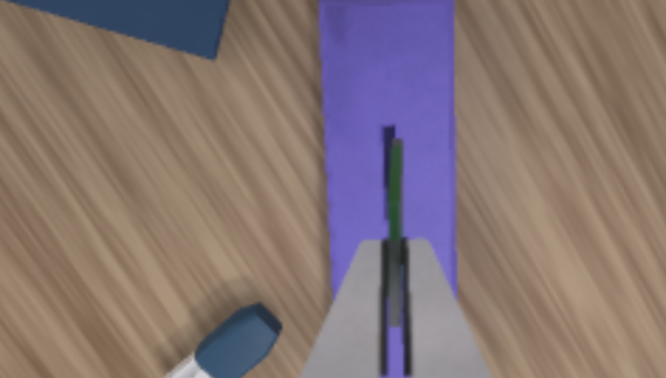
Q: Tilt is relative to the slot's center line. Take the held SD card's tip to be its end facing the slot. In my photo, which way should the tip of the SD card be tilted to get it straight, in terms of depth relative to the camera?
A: Away from the camera

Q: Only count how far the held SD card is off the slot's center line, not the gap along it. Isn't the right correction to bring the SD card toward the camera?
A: No

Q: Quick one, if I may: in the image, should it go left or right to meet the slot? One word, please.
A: left

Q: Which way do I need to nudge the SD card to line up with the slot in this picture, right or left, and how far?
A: Left, 2 mm

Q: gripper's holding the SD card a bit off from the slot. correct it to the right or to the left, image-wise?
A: to the left
